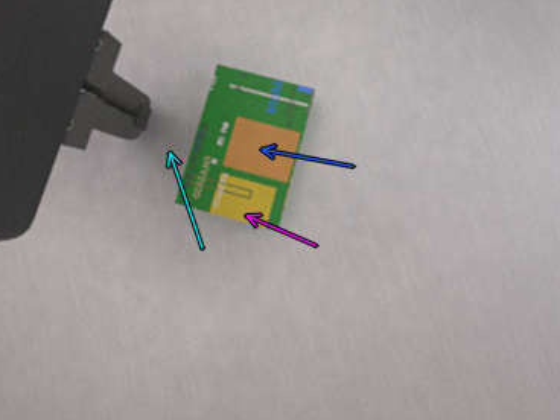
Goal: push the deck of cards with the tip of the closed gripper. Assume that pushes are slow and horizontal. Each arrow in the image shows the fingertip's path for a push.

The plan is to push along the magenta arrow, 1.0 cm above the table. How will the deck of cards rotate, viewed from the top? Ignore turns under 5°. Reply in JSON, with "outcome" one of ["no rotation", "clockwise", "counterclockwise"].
{"outcome": "clockwise"}
